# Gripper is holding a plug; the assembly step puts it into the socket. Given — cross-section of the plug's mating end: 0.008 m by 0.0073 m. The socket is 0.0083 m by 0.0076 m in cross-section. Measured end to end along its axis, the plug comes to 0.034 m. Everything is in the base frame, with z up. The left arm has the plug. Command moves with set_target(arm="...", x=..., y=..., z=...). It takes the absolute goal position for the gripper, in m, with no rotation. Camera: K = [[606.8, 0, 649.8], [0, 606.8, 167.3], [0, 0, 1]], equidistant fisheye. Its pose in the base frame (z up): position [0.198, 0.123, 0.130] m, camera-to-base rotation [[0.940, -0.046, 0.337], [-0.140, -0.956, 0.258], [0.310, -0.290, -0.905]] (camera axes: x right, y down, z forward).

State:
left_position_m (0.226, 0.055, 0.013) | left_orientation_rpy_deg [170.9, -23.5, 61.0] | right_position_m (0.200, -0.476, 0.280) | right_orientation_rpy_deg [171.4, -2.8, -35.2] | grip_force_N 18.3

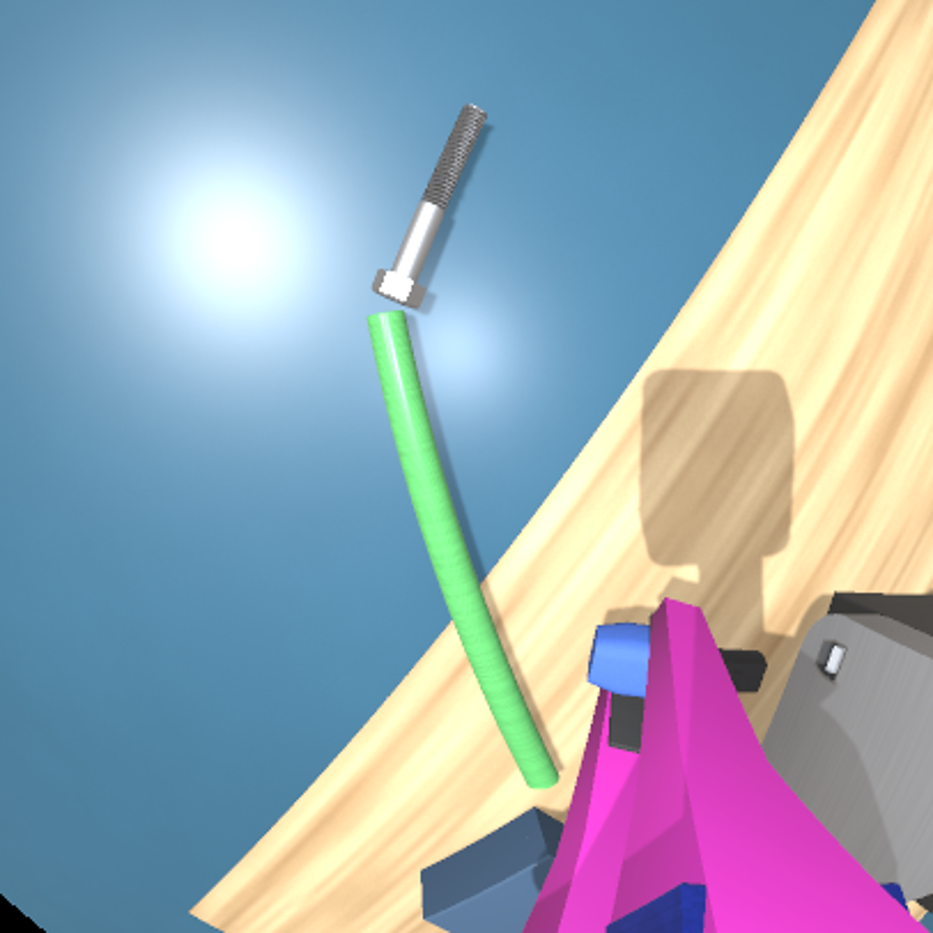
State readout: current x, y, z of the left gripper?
(0.226, 0.055, 0.013)
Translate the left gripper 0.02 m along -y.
set_target(arm="left", x=0.226, y=0.035, z=0.013)
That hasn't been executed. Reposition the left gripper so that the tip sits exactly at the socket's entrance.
set_target(arm="left", x=0.243, y=0.050, z=0.013)
